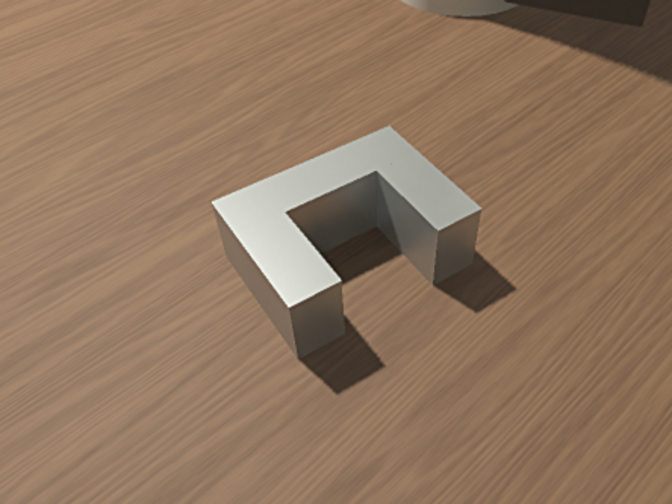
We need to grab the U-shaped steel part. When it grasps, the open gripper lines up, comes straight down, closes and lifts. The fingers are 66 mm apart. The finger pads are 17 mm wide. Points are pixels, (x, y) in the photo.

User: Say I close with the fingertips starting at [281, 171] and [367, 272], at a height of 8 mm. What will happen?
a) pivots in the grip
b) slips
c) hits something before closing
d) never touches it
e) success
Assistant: e
